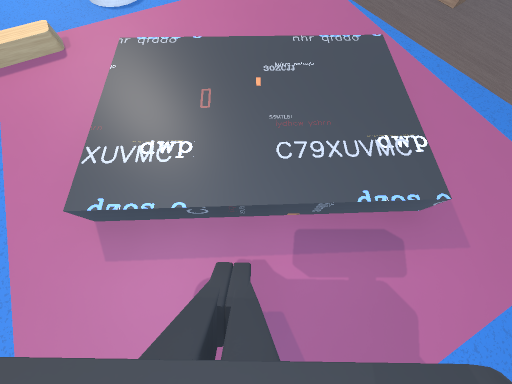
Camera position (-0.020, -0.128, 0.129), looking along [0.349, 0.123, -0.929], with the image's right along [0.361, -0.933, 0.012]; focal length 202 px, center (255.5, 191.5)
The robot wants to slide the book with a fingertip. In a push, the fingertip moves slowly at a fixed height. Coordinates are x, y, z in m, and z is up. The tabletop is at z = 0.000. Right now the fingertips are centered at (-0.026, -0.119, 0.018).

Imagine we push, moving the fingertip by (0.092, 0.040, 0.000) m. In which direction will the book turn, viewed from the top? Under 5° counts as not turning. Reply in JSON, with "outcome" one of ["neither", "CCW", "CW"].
{"outcome": "CW"}
